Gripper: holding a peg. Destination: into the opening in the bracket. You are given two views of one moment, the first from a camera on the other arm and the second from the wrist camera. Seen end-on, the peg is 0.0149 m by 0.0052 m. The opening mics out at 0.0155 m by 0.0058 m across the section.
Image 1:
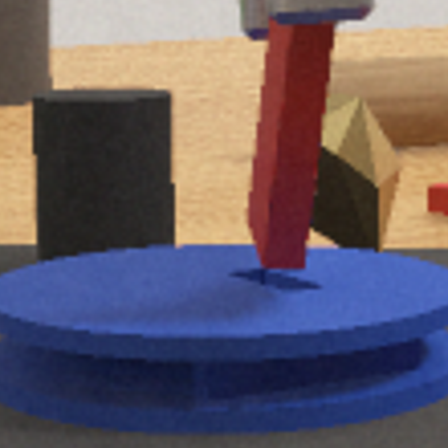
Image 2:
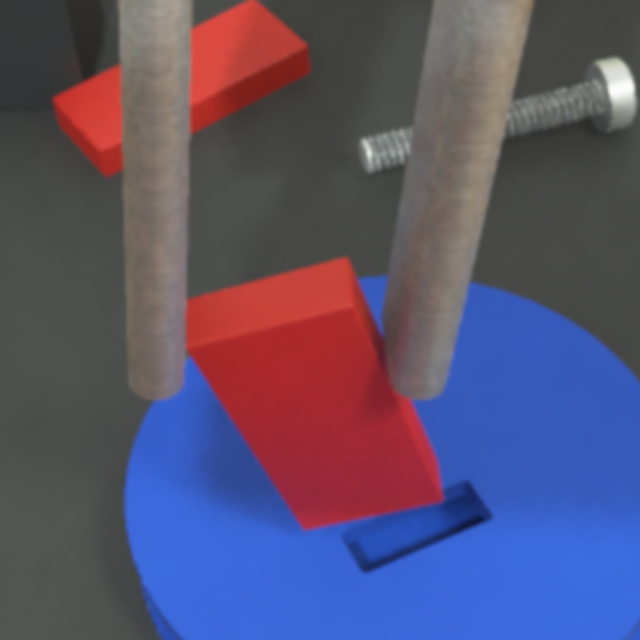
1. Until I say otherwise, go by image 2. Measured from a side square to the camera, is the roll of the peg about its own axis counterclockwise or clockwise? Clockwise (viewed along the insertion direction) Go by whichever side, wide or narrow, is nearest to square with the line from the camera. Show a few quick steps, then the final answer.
Across its lower end, its midline runs from (301, 510) to (440, 481)
Square to the camera, that would run from (307, 529) to (434, 461)
So it's rolled about 19° clockwise
=> Clockwise
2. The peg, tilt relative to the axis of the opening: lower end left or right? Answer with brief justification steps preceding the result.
Lower end at (370, 496)
30 mm back along its center line: (284, 338)
If it were straight, that would be at (363, 300)
The difference has a component of 79.0 px left
At about 11.47 px/mm, that's 79.0 / 11.47 = 6.9 mm
Its rear end leans asin(6.9 / 30) = 13° that way, so its lower end points right
=> Right
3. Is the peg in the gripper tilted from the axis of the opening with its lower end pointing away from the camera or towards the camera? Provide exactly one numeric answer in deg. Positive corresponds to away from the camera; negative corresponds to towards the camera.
6
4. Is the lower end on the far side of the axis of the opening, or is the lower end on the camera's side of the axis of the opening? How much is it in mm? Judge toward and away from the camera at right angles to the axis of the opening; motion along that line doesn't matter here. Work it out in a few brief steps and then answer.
Image 2: lower end at (370, 496), opening at (416, 525)
Image 1: lower end at (274, 246), opening at (275, 279)
Let g be the gap along the axis, d the offset away from image 2's camera, and s the offset to the right in image 2
s ≈ -4.7 mm
In image 2 it looks 3.0 mm out along the axis: 0.55 g + 0.83 d + 0.02 s = 3.0
In image 1 it looks 4.1 mm out along the axis: 0.98 g - 0.01 d + 0.19 s = 4.1
Solving: g = 5.1 mm, d = 0.3 mm
=> Far side, 0.3 mm
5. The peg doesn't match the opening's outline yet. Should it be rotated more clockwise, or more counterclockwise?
It should be rotated more counterclockwise.
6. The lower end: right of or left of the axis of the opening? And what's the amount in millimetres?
Left, 4.7 mm
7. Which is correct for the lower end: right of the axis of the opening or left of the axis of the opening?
Left
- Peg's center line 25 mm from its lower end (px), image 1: (298, 51)
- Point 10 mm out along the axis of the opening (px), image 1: (274, 200)
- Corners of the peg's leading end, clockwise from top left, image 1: (245, 221), (286, 223), (304, 272), (261, 270)
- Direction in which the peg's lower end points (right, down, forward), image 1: [-0.11, 0.92, 0.37]
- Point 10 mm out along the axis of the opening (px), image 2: (416, 470)
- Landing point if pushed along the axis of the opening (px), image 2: (371, 523)
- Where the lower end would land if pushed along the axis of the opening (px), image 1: (274, 287)
